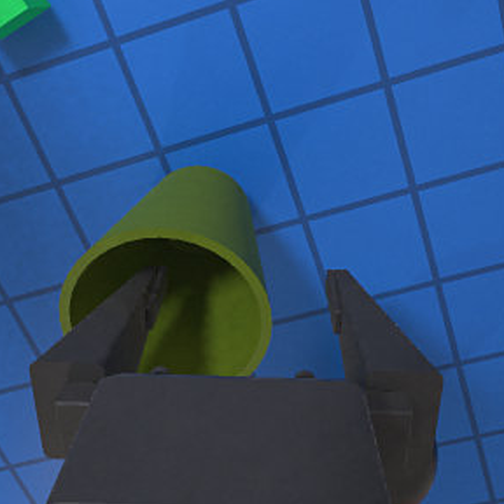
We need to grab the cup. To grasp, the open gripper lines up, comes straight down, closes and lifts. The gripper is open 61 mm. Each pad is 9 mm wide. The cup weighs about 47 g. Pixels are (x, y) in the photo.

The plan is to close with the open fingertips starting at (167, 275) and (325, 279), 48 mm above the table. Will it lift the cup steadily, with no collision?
Yes.
